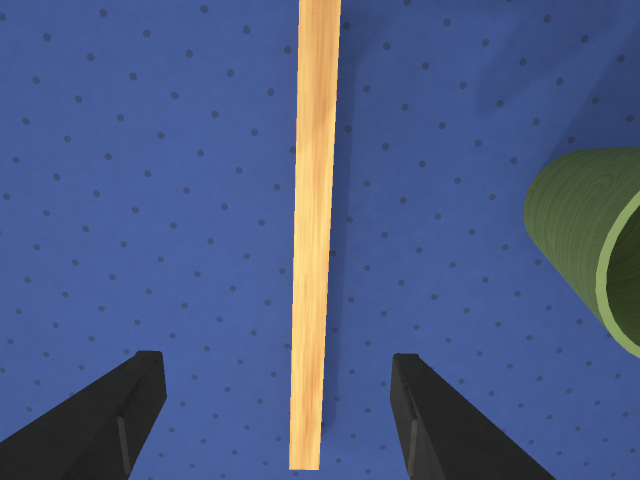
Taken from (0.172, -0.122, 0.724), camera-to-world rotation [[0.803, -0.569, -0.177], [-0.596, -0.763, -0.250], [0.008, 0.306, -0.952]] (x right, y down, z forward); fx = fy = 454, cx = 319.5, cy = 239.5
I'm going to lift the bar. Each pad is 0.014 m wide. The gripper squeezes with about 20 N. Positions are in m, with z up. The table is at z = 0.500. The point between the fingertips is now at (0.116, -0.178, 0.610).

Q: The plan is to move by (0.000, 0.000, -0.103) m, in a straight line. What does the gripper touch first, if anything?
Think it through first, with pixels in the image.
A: Path of the gripper's tip: (278, 376) to (294, 256)
Height above the table: 0.110 m to 0.007 m
Nothing is in the way.
Answer: Nothing

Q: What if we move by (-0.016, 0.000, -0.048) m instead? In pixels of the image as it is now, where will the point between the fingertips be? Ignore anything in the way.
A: (256, 325)

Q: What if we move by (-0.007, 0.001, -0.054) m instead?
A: (273, 305)
